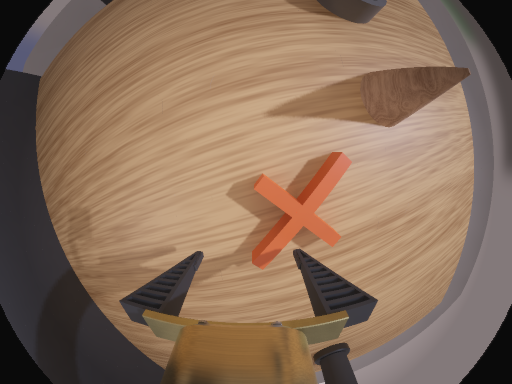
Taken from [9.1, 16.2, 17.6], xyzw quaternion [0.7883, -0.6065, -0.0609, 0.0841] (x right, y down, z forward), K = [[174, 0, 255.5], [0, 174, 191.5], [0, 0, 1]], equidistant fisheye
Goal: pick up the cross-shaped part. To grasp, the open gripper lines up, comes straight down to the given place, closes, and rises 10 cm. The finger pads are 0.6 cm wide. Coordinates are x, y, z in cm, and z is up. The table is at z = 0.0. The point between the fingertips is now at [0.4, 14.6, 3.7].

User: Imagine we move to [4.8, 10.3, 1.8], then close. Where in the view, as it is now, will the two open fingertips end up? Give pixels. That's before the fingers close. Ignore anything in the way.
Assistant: [259, 216] and [340, 211]

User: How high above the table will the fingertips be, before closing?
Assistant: 1.8 cm

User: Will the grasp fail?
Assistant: No.

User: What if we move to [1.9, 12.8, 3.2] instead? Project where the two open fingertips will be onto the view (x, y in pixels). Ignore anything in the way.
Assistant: [225, 243] and [313, 239]

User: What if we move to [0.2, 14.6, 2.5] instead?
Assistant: [206, 249] and [290, 247]
